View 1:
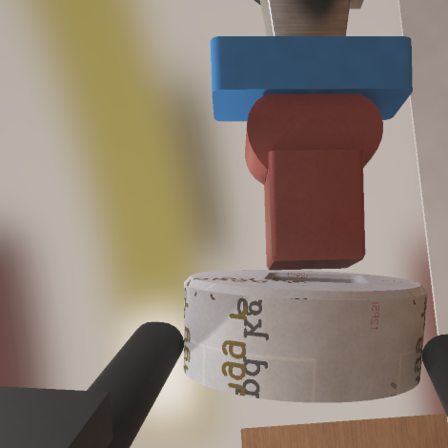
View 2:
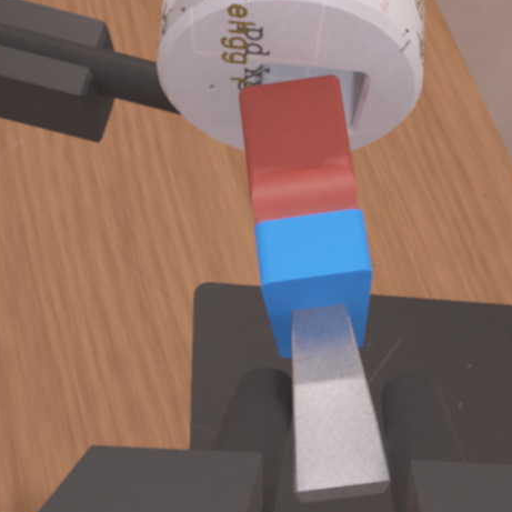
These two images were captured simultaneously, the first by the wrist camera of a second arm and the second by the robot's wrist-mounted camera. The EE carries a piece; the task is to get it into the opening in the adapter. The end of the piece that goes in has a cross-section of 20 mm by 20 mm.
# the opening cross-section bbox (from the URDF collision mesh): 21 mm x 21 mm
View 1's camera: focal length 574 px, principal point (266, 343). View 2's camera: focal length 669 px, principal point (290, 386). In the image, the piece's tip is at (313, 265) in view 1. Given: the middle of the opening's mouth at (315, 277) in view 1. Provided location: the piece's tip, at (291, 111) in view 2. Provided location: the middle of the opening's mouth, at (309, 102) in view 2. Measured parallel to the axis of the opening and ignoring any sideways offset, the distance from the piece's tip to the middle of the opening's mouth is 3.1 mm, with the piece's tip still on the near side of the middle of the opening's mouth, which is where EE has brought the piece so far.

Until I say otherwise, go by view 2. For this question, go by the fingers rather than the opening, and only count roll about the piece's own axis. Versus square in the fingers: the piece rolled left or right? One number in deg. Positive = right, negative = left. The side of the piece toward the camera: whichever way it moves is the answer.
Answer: -0.3
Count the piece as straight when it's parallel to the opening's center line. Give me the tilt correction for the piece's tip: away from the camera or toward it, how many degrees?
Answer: Toward the camera, 3.8°
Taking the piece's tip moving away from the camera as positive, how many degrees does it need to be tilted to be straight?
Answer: -3.8°
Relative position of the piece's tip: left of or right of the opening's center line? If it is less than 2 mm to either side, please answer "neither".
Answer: Left
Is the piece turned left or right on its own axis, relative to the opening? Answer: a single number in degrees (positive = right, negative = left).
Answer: -7.4
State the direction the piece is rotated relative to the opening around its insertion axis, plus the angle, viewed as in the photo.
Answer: counterclockwise, 7.4°
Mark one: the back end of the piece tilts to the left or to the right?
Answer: right
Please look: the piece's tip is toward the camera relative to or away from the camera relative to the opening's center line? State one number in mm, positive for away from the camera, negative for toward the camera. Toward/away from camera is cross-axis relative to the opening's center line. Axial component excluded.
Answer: -1.0
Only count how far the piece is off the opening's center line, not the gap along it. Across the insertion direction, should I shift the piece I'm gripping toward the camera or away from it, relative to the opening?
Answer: I should shift it away from the camera.
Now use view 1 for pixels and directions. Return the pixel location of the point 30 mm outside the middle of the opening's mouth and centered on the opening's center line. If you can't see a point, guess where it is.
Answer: (322, 142)
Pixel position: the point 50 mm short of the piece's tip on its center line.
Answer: (306, 41)
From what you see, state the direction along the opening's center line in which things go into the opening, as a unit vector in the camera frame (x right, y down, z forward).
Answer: [-0.03, 0.98, 0.20]
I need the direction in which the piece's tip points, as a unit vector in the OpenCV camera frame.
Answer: [0.03, 1.00, 0.03]
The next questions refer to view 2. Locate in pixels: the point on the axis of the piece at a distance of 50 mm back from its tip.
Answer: (321, 338)
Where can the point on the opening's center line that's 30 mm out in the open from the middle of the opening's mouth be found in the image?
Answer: (301, 235)
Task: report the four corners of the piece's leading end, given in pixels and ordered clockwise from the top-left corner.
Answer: (239, 87), (336, 73), (336, 133), (251, 145)
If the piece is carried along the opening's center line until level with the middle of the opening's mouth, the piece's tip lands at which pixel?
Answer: (291, 98)
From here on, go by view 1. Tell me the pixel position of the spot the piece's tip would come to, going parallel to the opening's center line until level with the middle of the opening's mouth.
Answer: (312, 278)
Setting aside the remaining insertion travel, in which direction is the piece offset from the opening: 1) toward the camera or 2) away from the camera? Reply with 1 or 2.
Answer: 1
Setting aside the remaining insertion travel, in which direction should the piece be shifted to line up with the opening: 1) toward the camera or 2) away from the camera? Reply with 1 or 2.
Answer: 2
